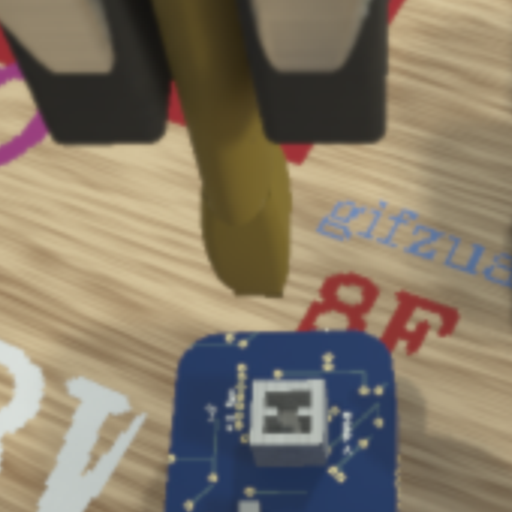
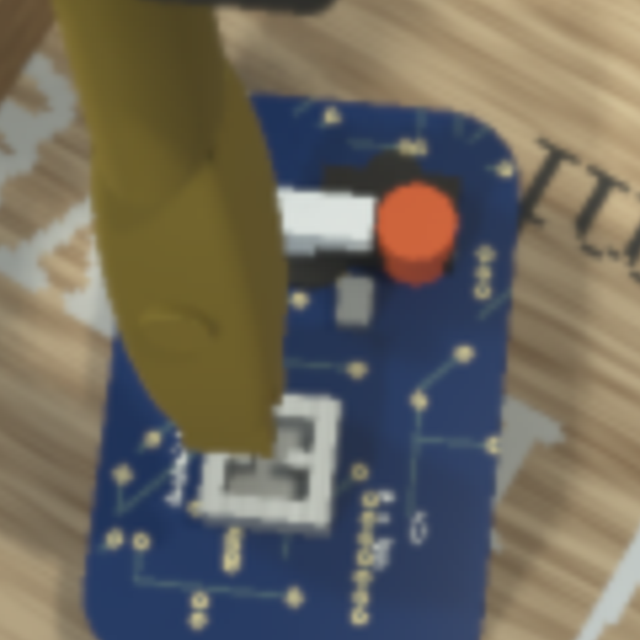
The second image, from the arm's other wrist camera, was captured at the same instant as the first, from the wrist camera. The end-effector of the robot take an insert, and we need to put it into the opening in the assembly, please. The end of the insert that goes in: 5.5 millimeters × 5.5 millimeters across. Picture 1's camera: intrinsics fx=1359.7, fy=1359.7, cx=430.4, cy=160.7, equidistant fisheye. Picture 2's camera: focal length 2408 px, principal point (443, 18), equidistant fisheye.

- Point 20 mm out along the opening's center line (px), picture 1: (268, 330)
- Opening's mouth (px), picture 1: (287, 411)
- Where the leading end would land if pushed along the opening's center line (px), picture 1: (288, 396)
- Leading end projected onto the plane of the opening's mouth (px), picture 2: (265, 487)
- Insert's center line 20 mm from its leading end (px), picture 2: (194, 245)
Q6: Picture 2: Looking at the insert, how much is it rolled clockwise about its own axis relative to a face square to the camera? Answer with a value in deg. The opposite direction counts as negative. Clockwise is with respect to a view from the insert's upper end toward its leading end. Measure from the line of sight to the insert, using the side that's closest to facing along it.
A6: 21
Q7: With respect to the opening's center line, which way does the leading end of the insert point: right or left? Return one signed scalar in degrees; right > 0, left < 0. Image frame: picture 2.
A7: 3
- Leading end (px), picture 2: (236, 416)
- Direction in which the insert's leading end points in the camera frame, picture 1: [-0.06, 0.38, 0.92]
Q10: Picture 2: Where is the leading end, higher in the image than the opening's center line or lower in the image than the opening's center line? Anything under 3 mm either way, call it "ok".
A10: ok
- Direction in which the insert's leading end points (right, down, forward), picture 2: [0.04, 0.60, 0.80]
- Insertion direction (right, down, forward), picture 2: [-0.01, 0.34, 0.94]
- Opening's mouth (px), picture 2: (269, 455)
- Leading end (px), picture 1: (260, 274)
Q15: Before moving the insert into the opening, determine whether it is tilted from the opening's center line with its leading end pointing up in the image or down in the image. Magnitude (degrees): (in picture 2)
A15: 17 degrees down
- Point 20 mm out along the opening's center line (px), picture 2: (249, 404)
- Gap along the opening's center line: 28 mm
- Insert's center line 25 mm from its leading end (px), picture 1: (244, 196)
